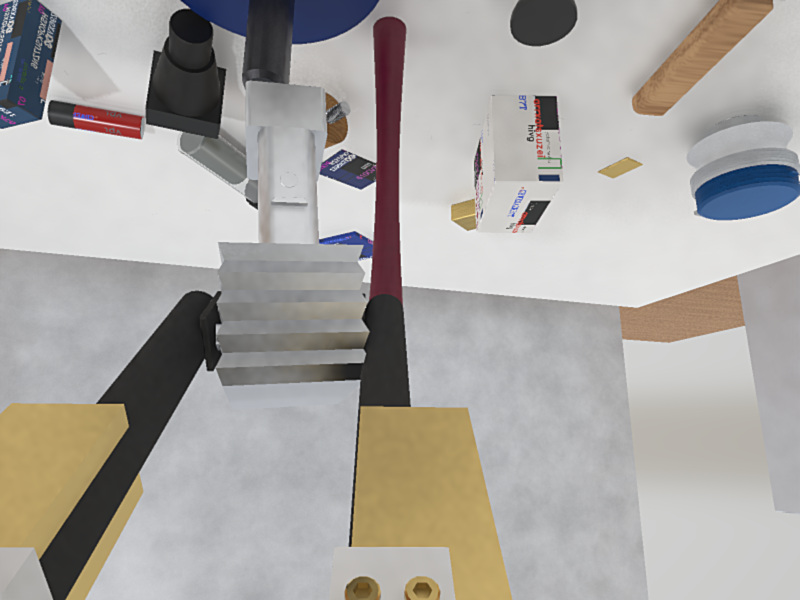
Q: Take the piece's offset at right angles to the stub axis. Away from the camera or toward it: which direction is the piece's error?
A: Toward the camera.

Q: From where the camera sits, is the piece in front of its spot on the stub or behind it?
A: in front

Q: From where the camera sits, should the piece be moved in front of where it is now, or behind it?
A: behind

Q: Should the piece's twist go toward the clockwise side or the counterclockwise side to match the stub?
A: counterclockwise

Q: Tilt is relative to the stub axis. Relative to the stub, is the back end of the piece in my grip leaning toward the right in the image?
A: Yes

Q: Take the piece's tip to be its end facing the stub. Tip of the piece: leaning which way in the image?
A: Left

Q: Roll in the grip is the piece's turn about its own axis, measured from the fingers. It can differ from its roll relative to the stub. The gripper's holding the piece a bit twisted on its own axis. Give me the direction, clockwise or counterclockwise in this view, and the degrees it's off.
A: Clockwise, 11.8°

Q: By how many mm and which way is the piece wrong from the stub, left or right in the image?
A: 7.1 mm right

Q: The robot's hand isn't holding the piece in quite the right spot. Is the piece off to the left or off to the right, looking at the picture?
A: It's off to the right.

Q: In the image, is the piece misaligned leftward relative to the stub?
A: No

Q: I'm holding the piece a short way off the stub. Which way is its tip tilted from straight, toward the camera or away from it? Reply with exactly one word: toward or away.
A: away

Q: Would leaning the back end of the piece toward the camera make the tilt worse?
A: Yes
